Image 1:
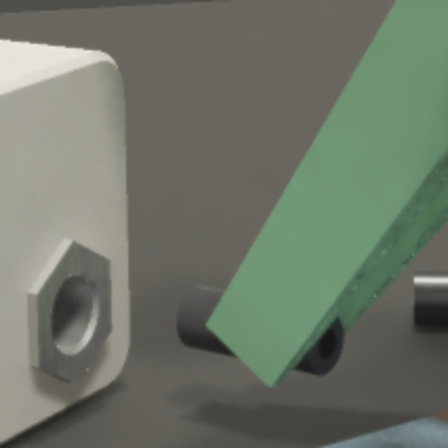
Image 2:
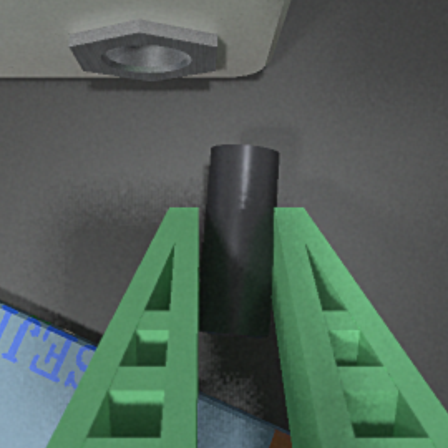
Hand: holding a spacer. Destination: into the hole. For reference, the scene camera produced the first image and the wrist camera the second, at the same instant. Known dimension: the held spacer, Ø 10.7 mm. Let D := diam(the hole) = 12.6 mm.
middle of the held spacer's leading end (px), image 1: (195, 316)
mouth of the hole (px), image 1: (75, 312)
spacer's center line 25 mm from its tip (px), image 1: (319, 342)
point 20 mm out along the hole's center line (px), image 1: (178, 330)
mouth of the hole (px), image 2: (146, 59)
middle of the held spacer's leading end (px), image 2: (245, 151)
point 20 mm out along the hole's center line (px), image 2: (143, 188)
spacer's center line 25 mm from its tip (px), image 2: (233, 321)
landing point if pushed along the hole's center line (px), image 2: (243, 65)
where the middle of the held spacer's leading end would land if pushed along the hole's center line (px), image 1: (125, 304)

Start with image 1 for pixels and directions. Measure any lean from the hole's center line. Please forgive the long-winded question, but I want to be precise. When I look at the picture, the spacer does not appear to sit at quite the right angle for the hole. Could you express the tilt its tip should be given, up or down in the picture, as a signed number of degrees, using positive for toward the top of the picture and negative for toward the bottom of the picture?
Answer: -1.8°

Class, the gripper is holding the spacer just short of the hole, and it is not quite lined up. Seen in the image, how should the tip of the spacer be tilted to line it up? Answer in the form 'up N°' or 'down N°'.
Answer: down 1.8°

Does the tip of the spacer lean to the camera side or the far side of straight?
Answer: It leans to the far side, by 4.7°.

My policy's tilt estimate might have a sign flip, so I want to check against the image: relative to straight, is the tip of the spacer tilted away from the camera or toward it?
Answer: The tip is tilted away from the camera.

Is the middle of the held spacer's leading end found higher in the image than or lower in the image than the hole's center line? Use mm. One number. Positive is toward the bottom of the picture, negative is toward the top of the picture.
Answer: -2.8

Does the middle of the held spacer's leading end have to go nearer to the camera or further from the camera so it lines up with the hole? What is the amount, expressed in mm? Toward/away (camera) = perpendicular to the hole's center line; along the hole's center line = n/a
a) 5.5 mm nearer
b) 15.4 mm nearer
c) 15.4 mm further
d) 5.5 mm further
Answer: b

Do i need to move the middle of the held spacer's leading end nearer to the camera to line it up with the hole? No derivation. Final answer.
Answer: yes
